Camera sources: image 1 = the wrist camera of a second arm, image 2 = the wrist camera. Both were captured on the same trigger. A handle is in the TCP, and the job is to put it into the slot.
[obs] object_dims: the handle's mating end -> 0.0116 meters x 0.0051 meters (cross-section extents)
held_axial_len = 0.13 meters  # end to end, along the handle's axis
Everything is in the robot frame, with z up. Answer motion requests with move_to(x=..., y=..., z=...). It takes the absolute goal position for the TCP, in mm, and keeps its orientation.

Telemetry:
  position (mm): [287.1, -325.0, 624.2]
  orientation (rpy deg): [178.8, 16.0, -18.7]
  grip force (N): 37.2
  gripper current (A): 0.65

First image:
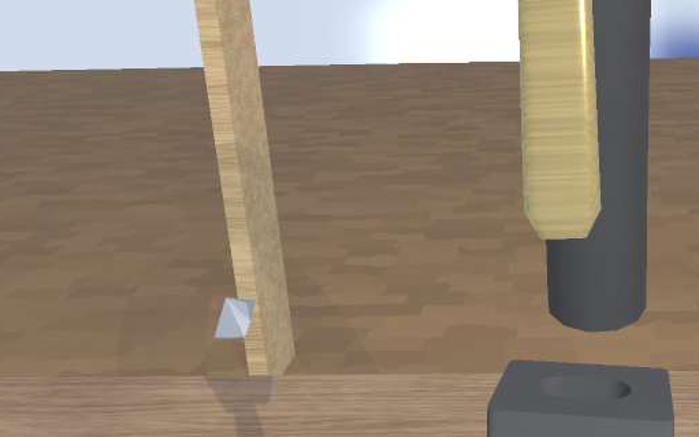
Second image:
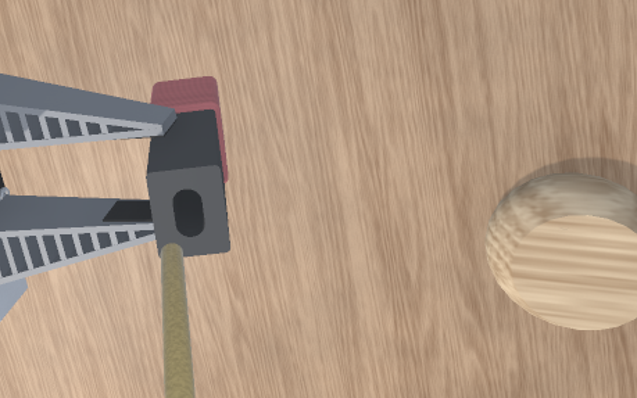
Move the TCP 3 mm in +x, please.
move_to(x=290.1, y=-325.0, z=624.2)
